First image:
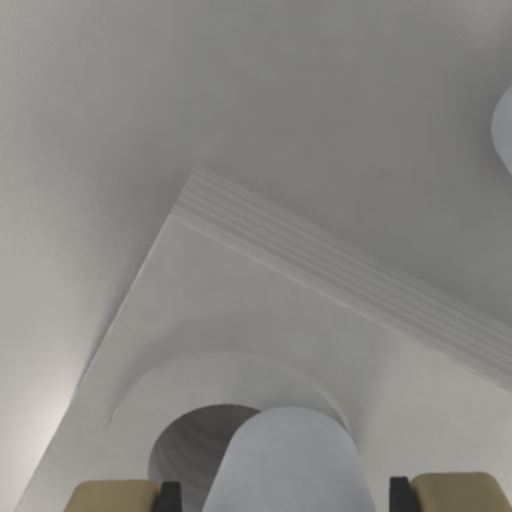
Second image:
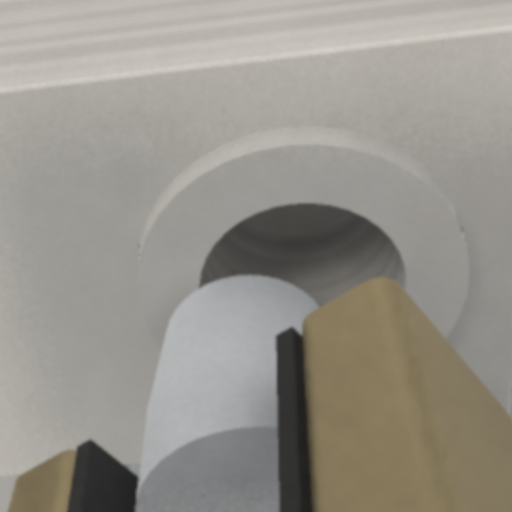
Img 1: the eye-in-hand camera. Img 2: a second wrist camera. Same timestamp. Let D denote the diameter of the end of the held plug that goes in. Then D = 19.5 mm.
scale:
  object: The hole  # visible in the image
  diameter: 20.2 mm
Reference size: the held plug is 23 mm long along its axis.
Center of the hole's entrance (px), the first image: [228, 475]
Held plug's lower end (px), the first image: [292, 465]
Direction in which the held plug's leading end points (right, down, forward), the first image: [0.05, -0.26, 0.96]
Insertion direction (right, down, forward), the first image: [0.02, -0.26, 0.97]
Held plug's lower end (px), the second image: [247, 340]
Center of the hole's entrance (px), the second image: [302, 289]
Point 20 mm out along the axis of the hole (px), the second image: [312, 438]
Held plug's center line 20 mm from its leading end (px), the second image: [255, 488]
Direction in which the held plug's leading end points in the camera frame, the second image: [-0.04, -0.68, 0.73]
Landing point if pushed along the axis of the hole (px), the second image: [247, 337]
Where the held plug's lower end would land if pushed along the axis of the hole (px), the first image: [292, 462]
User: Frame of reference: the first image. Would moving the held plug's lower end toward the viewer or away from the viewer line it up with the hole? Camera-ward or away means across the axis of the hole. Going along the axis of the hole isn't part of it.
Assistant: Away
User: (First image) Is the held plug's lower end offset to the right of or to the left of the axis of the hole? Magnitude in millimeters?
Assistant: Right, 8 mm
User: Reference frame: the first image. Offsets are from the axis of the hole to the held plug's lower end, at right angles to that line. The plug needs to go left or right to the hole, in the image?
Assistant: Left
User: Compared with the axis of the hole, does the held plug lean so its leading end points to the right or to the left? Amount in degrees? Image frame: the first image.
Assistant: Right, 2 deg
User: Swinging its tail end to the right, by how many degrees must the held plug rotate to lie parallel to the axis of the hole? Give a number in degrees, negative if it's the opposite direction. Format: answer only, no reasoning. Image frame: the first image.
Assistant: 2
